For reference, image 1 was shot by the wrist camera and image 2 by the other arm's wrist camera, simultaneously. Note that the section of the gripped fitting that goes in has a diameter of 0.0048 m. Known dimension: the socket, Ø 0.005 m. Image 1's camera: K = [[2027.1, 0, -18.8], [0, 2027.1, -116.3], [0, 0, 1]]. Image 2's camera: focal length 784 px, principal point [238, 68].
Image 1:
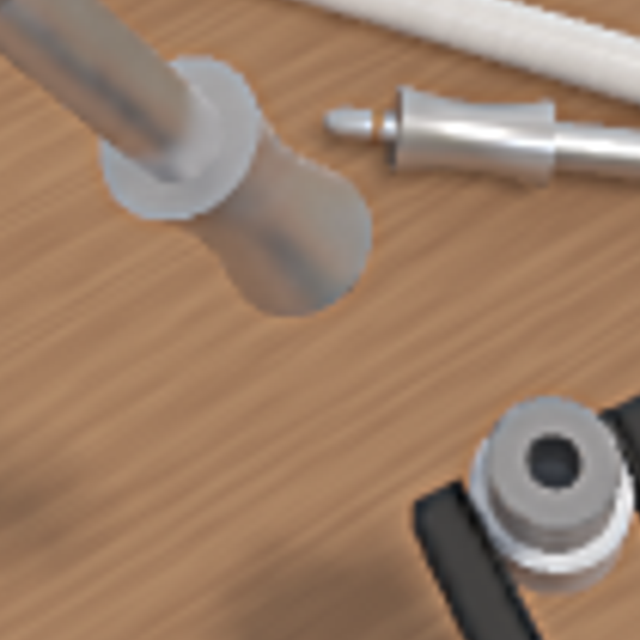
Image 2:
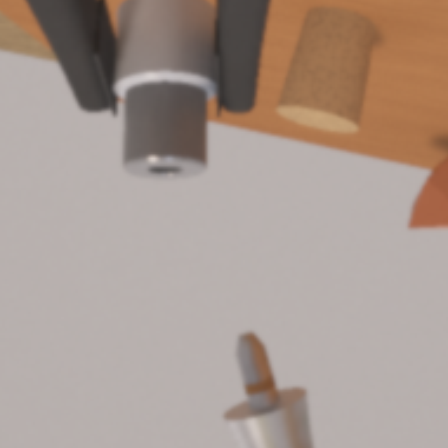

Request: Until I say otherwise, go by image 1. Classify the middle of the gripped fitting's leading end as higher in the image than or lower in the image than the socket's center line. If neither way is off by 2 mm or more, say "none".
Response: higher

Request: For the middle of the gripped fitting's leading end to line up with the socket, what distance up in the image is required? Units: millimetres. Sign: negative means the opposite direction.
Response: -11.3

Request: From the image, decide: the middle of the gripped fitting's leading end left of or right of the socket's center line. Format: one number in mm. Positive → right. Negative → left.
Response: -16.6

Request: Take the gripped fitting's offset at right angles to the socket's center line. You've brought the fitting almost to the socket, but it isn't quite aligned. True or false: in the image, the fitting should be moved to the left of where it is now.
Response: False

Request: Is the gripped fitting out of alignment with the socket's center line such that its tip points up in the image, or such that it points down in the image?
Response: down

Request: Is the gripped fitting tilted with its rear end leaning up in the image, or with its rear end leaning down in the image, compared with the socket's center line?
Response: up
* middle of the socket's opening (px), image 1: [553, 461]
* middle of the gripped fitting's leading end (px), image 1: [344, 281]
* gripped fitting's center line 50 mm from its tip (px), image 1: [71, 44]
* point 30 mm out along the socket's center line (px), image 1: [562, 373]
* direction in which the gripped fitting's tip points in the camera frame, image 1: [0.51, 0.47, 0.72]
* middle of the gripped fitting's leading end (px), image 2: [245, 333]
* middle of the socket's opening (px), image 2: [165, 170]
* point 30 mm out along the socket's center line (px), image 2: [162, 398]
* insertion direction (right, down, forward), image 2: [-0.02, -0.93, 0.36]
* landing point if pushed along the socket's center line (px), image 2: [242, 193]
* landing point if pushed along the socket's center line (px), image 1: [358, 351]
